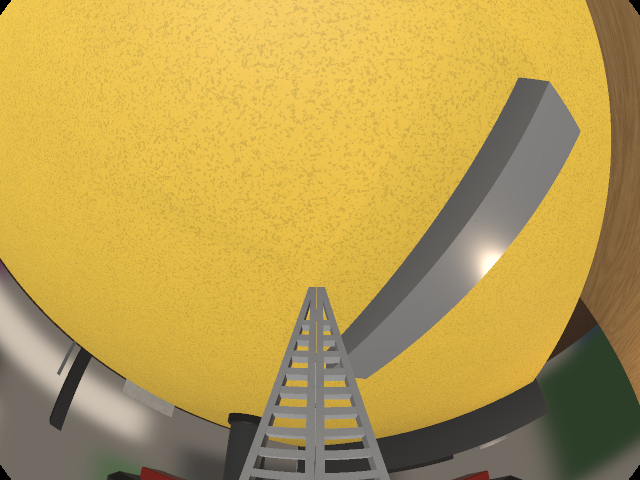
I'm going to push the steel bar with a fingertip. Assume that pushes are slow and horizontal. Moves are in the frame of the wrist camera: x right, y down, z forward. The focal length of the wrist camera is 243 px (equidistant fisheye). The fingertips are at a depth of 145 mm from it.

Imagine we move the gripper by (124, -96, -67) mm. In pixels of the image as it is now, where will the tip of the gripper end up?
(546, 117)

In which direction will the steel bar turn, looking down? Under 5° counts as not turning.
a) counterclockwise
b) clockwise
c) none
b

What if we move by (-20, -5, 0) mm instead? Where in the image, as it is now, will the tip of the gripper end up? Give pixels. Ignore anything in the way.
(284, 280)

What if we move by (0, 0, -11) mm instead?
(316, 293)

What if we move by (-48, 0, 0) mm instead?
(240, 287)

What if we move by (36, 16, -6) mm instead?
(376, 315)
